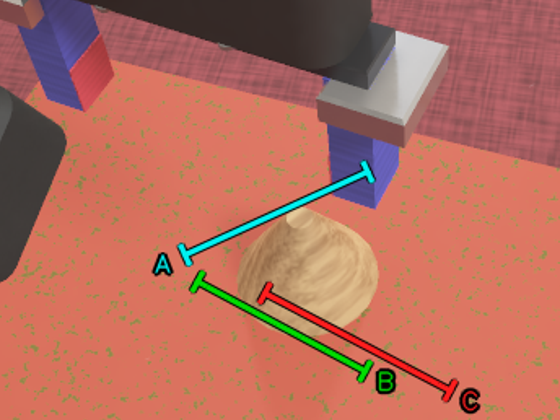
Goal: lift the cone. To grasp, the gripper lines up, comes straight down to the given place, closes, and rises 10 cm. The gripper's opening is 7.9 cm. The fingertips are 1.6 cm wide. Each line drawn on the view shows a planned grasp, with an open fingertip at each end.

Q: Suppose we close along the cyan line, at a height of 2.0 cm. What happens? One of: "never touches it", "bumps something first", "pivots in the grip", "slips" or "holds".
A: slips
